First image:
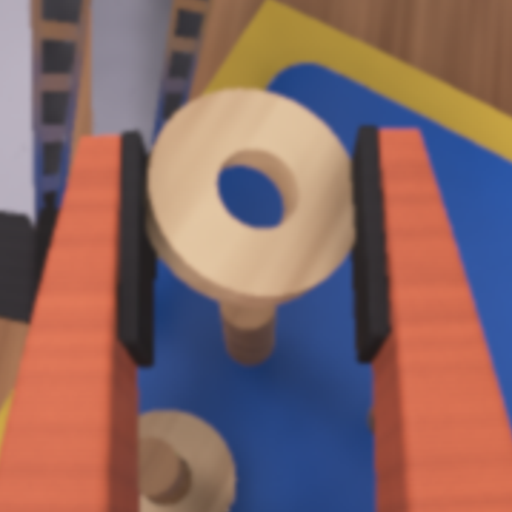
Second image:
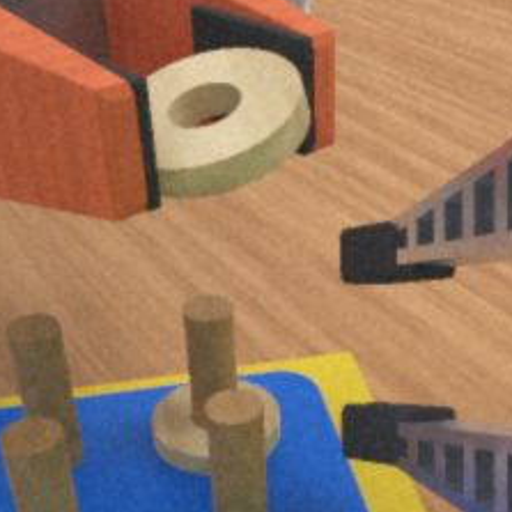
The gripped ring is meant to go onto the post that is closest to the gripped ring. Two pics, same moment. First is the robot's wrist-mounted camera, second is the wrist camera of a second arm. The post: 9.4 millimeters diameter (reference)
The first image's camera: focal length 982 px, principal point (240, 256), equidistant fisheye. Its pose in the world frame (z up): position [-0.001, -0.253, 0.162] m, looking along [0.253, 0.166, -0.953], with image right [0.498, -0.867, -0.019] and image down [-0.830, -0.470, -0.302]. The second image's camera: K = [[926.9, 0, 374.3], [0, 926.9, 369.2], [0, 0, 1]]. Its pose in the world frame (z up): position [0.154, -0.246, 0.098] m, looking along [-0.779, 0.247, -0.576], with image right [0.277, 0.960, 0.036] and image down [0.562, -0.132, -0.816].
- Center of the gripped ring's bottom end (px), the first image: (244, 203)
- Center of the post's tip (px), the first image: (248, 301)
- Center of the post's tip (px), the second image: (234, 406)
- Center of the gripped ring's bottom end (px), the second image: (216, 136)
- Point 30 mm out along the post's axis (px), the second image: (223, 240)
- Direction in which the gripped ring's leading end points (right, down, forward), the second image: [0.18, 0.63, 0.75]
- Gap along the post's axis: 45.6 mm
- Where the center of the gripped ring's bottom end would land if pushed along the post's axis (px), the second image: (233, 406)
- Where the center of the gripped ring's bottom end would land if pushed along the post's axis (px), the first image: (248, 301)

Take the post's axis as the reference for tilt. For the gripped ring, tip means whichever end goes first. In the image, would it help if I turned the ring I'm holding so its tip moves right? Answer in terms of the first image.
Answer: Yes

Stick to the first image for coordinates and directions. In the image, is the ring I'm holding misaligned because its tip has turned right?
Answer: No
